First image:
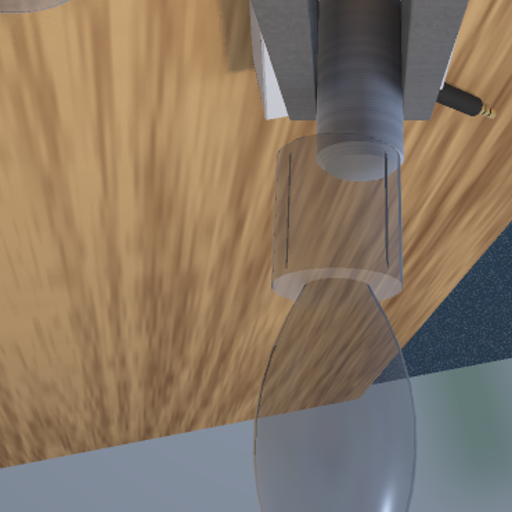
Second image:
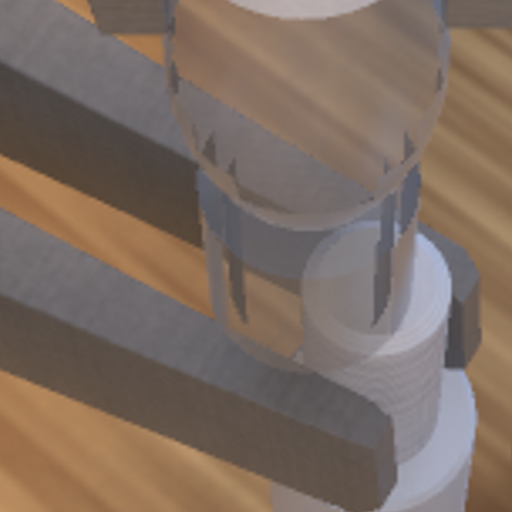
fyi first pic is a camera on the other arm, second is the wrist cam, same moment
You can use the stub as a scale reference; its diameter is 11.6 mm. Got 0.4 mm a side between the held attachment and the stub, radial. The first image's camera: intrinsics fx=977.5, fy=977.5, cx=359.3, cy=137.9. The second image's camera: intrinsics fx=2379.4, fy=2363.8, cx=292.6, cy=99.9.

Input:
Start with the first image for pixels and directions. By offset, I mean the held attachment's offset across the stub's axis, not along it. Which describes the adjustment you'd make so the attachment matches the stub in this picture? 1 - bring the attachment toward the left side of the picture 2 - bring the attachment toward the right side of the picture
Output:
2
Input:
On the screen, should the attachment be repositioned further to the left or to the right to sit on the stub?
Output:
It should be repositioned further to the right.
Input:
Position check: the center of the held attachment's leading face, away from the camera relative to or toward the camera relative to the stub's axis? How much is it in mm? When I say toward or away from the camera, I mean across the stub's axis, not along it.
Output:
Toward, 4.3 mm
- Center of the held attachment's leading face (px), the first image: (338, 157)
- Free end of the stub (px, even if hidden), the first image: (359, 168)
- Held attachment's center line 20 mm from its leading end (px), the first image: (336, 312)
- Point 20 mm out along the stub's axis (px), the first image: (359, 318)
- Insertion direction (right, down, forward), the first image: [0.00, -0.91, 0.42]
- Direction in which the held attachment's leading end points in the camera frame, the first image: [0.00, -0.91, 0.42]
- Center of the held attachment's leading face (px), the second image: (310, 280)
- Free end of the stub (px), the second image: (376, 280)
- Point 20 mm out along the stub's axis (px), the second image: (381, 159)
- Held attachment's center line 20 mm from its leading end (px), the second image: (308, 158)
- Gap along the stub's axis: 0.4 mm
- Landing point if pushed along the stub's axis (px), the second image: (310, 282)
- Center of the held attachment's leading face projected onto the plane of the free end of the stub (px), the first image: (338, 154)
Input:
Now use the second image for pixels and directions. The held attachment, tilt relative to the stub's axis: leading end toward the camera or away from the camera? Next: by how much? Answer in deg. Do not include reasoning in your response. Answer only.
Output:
0°
